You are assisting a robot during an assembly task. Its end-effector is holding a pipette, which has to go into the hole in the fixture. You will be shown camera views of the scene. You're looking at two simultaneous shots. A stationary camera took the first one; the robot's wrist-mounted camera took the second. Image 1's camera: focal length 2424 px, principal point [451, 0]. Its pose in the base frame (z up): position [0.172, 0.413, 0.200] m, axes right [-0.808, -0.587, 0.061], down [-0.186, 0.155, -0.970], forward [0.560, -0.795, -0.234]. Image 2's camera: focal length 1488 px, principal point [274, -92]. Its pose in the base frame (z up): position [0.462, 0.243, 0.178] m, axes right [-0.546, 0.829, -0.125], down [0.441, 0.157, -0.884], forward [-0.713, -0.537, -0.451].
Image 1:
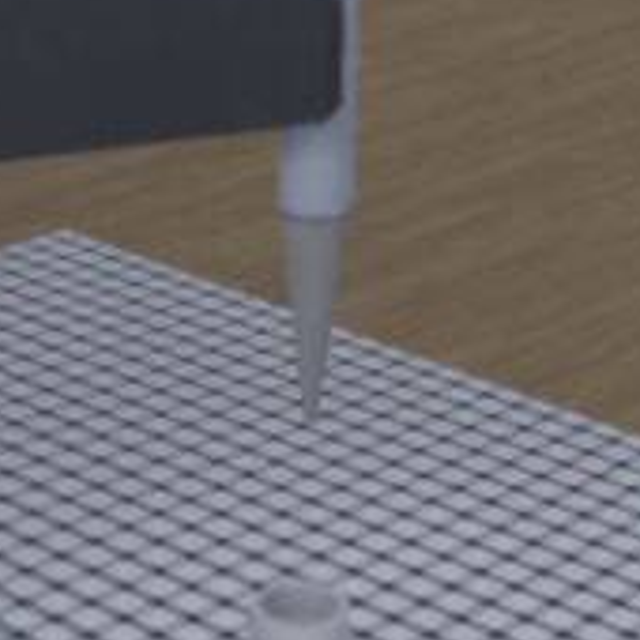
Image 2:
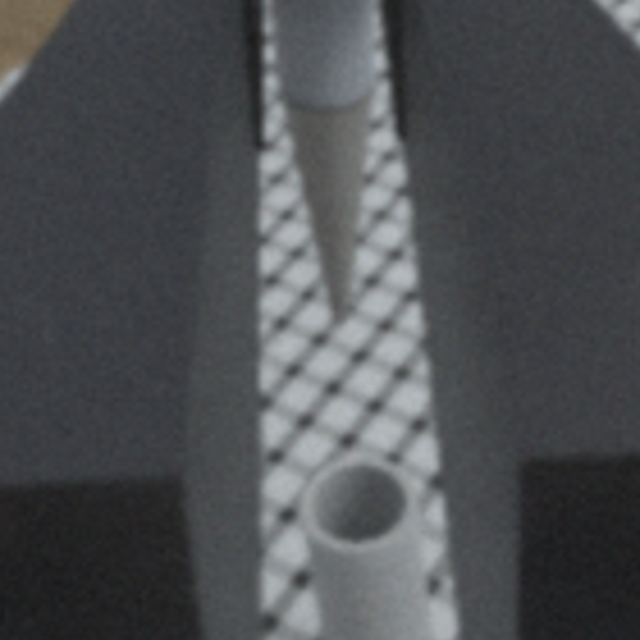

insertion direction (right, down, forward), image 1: [-0.06, 0.97, 0.23]
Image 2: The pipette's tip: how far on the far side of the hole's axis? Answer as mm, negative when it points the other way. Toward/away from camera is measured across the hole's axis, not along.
0.0
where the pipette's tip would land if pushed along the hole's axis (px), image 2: [366, 501]
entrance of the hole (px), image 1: [300, 603]
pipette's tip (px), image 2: [340, 317]
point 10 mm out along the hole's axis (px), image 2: [350, 441]
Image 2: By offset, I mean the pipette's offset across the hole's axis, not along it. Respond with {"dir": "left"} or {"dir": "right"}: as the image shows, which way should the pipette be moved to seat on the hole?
{"dir": "left"}
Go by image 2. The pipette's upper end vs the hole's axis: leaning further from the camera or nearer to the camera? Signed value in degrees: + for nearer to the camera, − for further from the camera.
+1
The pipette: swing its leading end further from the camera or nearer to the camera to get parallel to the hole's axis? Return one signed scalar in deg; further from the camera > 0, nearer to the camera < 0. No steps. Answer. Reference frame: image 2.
-1
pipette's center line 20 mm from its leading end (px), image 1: [313, 283]
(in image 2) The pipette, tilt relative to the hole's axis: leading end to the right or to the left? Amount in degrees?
left, 3°
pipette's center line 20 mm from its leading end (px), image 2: [331, 171]
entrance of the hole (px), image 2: [358, 502]
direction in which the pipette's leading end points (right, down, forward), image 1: [-0.04, 0.96, 0.29]
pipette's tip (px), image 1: [310, 418]
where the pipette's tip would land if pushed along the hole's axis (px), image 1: [300, 606]
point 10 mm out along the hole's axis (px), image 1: [303, 538]
